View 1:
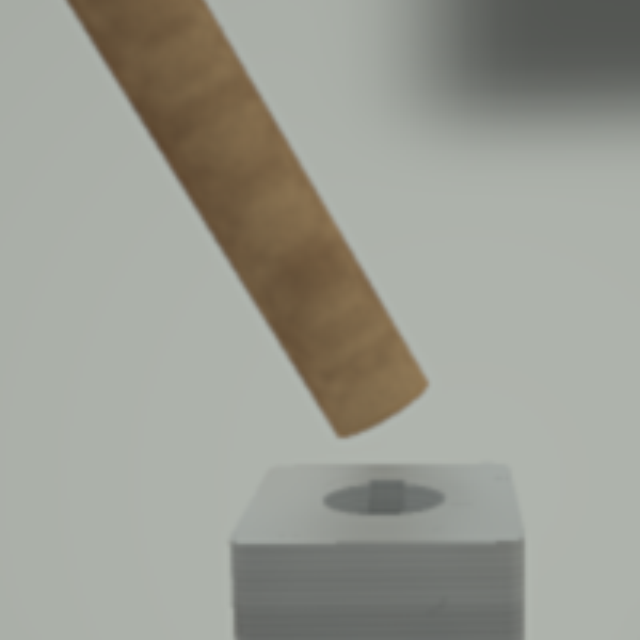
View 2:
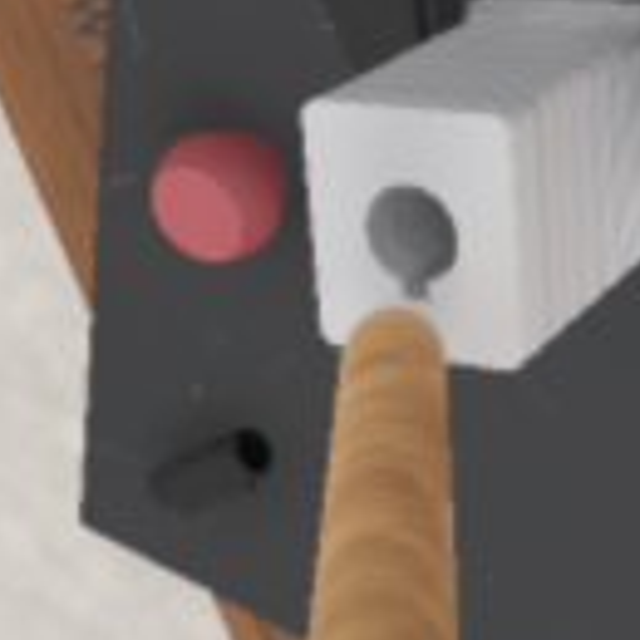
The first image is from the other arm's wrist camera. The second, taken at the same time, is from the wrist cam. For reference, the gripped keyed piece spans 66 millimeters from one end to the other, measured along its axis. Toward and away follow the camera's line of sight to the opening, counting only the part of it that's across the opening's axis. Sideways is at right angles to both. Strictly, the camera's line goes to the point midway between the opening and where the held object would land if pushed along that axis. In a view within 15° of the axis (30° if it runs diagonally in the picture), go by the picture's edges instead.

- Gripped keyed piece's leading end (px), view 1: [382, 408]
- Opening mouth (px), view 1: [384, 498]
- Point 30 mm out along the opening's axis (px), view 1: [374, 33]
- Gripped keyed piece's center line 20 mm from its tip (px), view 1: [235, 165]
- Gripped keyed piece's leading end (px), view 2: [393, 356]
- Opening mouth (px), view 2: [411, 235]
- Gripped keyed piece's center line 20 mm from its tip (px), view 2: [390, 452]
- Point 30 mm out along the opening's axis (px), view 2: [187, 385]
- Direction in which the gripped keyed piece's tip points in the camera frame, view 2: [-0.04, -0.21, 0.98]
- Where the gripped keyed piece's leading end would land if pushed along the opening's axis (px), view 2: [422, 334]
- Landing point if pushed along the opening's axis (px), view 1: [384, 470]
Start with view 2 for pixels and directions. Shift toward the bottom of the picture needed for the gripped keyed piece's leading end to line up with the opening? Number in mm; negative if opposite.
-6.8
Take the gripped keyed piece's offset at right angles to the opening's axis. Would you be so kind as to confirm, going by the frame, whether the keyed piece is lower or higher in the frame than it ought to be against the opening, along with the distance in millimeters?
Lower, 6.8 mm
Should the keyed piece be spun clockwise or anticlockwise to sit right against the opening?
clockwise
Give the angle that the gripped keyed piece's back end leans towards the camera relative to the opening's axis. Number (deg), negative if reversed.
26
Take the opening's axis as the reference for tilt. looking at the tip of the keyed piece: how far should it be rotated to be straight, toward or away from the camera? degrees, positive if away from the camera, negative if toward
-26°
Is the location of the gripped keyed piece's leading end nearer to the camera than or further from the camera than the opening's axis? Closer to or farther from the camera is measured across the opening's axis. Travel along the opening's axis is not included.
Further
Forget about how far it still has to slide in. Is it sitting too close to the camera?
No
